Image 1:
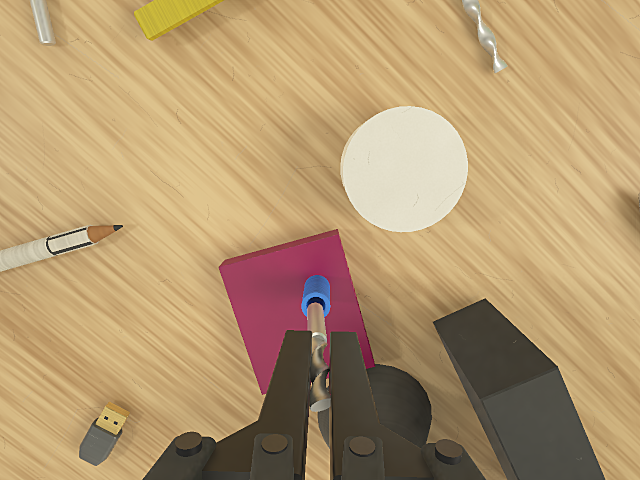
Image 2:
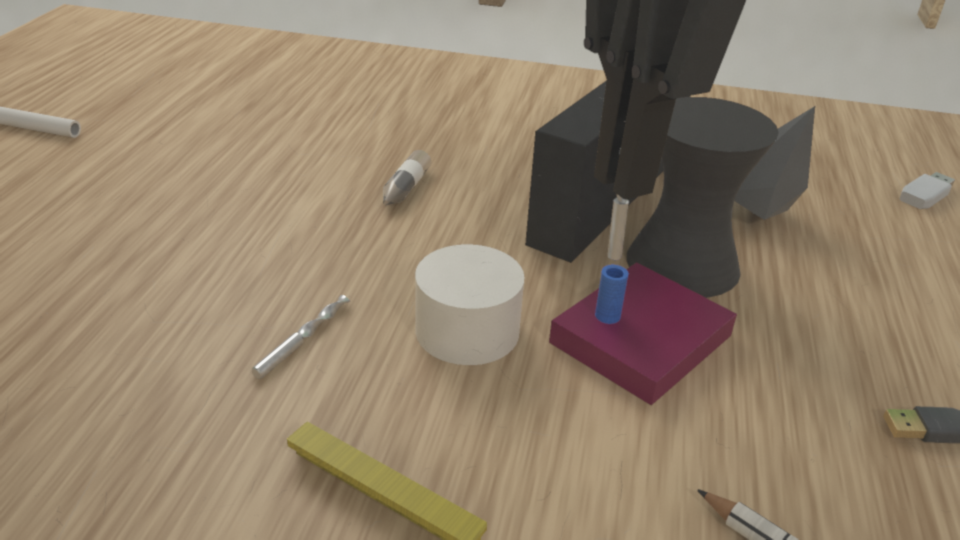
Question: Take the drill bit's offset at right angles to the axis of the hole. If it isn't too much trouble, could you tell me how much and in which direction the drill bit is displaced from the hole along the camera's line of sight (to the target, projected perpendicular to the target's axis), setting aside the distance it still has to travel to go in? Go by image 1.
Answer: 2 mm toward the camera
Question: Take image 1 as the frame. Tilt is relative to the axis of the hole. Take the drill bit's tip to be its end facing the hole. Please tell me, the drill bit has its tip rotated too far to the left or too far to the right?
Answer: Too far to the left.
